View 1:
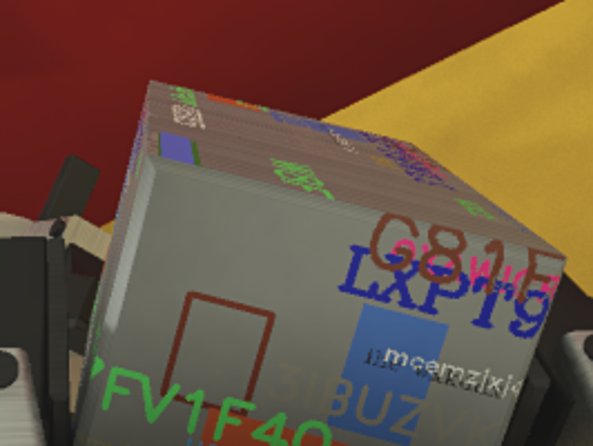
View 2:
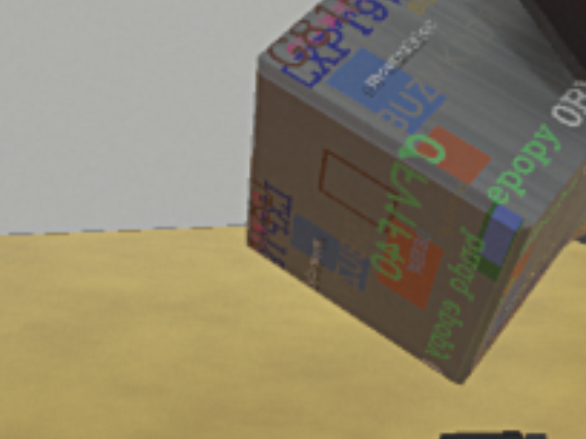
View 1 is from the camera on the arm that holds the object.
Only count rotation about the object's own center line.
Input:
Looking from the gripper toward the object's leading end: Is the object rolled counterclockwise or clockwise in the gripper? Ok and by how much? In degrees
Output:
clockwise, 15°
